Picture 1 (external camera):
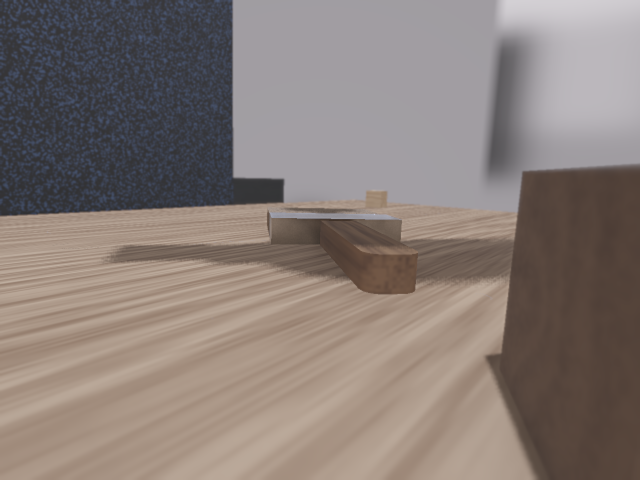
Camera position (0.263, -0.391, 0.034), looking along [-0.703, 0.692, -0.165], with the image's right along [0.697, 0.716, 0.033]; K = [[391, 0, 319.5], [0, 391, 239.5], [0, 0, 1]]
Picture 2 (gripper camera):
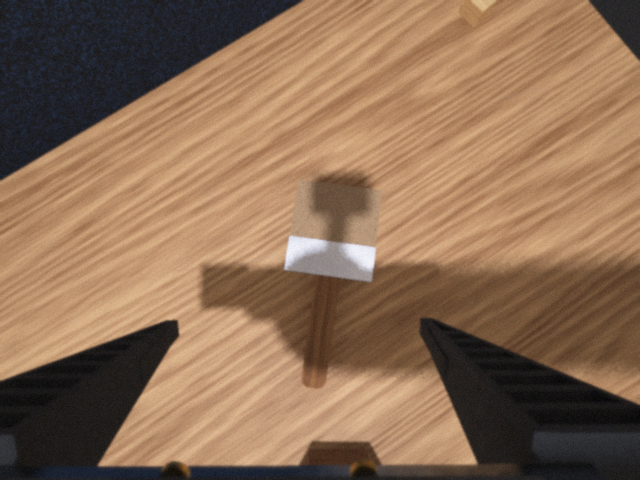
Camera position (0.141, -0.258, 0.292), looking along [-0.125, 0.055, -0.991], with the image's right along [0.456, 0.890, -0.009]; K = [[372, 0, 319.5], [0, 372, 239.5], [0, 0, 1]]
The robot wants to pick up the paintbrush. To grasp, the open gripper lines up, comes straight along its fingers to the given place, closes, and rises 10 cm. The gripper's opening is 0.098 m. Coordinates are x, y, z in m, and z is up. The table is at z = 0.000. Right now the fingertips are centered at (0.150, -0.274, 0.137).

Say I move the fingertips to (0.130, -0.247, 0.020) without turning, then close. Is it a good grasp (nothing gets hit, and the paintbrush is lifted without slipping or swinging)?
No.

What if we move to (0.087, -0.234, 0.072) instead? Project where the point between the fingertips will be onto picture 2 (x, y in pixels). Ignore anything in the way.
(318, 192)

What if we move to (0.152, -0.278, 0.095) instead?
(298, 326)
